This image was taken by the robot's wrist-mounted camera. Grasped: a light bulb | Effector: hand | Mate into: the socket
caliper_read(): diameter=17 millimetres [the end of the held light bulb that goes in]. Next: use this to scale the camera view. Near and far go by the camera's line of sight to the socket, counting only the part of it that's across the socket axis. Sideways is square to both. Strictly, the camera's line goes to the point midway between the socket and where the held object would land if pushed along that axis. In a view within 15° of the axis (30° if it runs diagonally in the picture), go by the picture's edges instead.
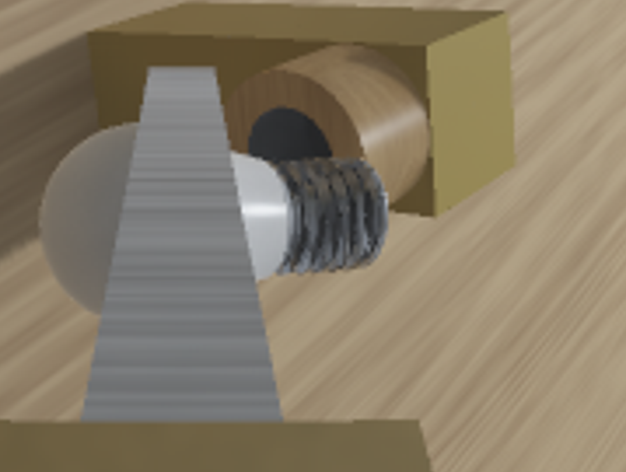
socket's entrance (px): x=290, y=158
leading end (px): x=360, y=213
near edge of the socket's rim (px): x=326, y=137
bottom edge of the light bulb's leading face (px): x=368, y=263
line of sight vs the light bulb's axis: 58°
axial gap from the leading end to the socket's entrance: 11.6 mm
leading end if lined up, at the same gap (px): x=247, y=178
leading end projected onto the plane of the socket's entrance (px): x=399, y=189
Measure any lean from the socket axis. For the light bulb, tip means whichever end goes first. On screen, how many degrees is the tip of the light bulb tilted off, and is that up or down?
22°, down
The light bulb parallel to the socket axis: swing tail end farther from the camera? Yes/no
no
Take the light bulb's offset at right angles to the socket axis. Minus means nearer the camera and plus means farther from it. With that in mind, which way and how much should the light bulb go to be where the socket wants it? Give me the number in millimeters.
+16.9 mm
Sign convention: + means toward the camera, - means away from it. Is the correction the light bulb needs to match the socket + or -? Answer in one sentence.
The correction is -.
